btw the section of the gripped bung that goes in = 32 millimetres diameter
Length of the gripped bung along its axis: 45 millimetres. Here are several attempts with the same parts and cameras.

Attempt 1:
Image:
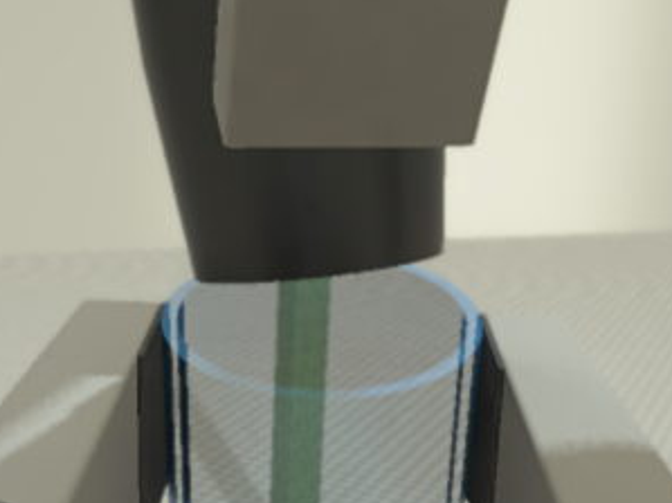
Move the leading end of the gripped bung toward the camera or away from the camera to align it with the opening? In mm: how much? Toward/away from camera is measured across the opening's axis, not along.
Away, 3.0 mm
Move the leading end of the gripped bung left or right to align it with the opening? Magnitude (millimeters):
Right, 0.5 mm
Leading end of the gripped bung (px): (319, 264)
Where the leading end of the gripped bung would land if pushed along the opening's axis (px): (317, 327)

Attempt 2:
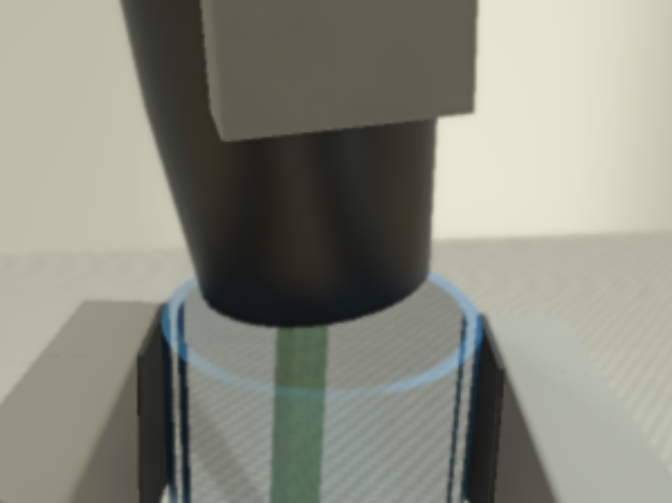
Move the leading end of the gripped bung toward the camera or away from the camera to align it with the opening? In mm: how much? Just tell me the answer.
Toward, 6.2 mm
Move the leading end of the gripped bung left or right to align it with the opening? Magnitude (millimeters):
Right, 0.9 mm
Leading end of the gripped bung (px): (314, 273)
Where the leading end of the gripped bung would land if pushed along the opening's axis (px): (314, 290)

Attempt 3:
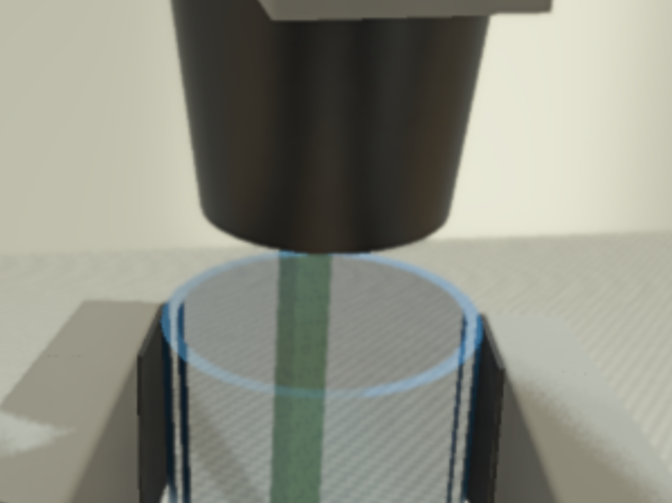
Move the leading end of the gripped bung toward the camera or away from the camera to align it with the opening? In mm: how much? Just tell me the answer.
0.0 mm
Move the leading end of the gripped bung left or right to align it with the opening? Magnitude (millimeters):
0.0 mm
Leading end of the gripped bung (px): (325, 203)
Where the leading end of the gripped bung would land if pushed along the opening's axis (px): (321, 315)

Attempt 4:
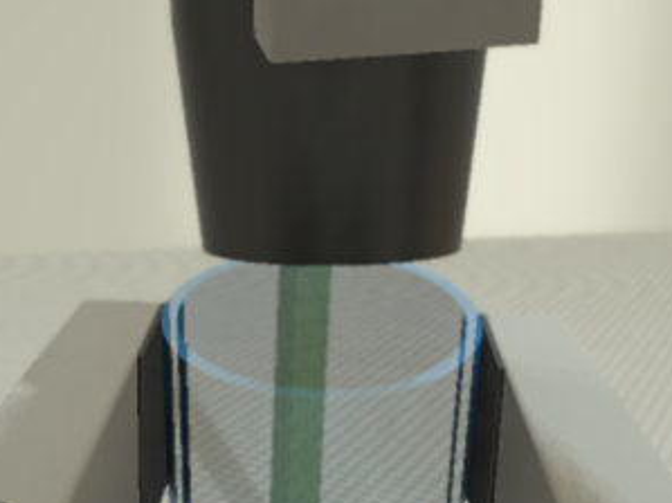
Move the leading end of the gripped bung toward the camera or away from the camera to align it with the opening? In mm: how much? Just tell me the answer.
Away, 5.8 mm
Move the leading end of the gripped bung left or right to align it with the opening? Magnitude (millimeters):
Left, 0.8 mm
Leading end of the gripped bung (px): (331, 246)
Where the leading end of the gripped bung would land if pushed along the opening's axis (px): (328, 340)

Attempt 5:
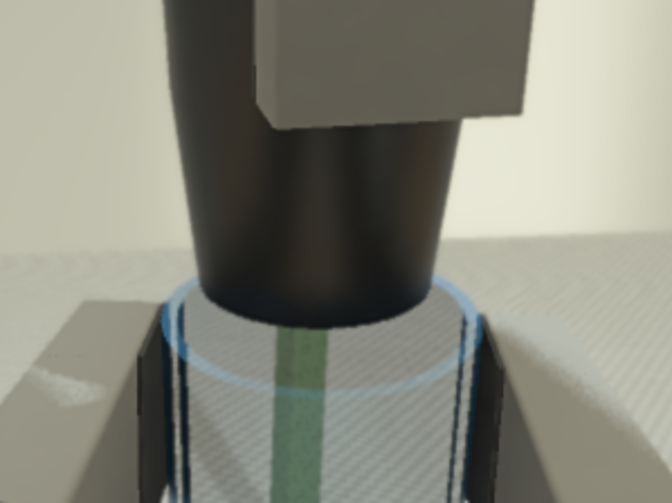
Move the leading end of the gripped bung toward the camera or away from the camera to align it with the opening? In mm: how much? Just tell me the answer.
Toward, 5.4 mm
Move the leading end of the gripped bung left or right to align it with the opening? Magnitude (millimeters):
Right, 0.9 mm
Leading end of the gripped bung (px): (314, 278)
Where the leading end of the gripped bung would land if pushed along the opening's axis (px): (314, 293)

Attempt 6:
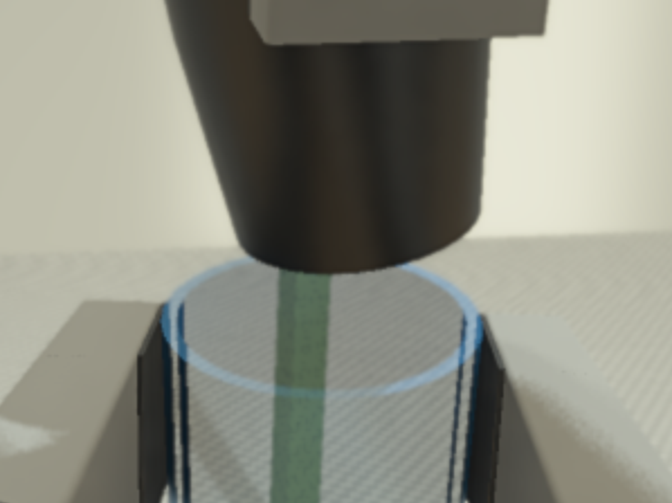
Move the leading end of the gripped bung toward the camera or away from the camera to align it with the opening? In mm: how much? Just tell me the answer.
Toward, 0.8 mm
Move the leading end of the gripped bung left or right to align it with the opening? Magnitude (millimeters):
Left, 3.5 mm
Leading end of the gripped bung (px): (357, 215)
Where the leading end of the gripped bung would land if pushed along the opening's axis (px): (353, 313)

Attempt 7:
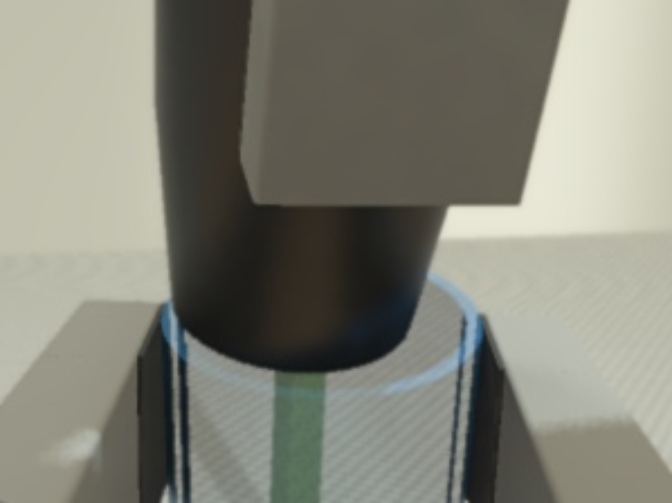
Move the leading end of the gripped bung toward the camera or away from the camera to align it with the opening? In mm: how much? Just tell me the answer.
Away, 0.7 mm
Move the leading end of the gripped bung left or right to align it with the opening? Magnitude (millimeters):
Right, 3.4 mm
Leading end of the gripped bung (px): (292, 303)
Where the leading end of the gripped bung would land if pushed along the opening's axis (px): (291, 317)

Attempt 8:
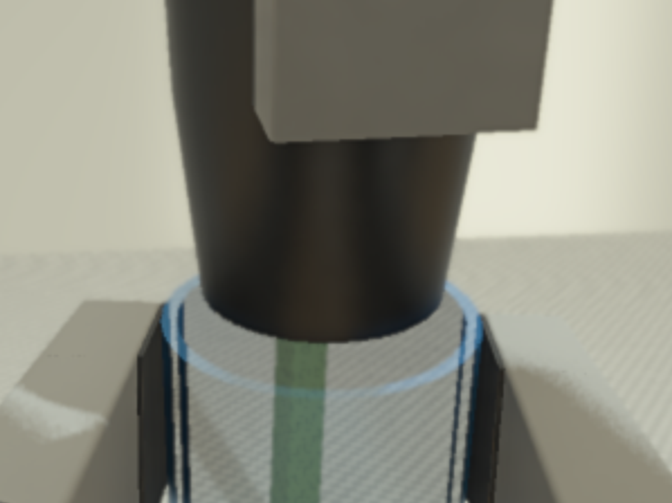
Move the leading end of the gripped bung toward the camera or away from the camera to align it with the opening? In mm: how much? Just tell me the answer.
0.0 mm
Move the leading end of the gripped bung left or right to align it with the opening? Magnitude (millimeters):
Right, 0.1 mm
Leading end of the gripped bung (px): (322, 285)
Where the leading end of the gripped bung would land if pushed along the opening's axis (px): (321, 315)
